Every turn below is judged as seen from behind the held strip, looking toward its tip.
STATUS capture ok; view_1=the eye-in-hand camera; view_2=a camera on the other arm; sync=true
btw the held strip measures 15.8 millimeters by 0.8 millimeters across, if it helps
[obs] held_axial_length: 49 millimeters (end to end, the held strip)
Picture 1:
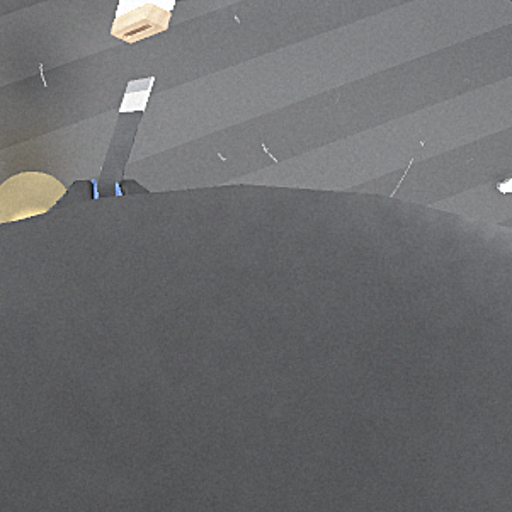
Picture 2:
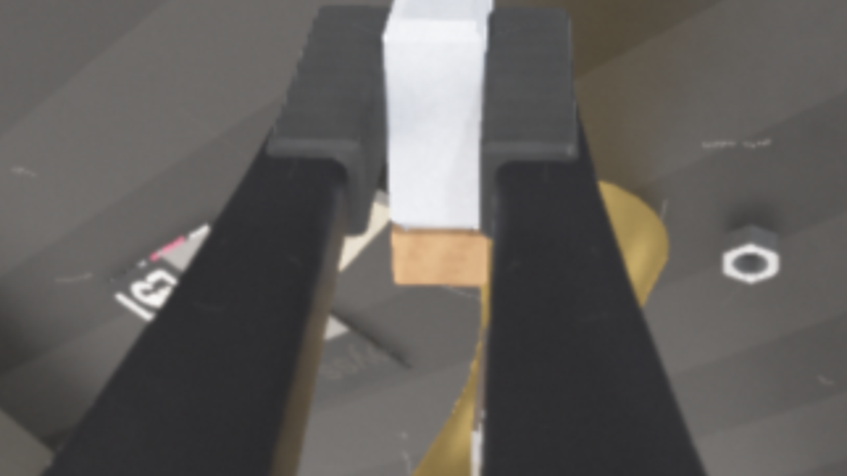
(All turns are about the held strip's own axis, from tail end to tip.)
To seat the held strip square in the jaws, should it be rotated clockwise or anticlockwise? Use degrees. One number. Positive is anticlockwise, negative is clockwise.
21
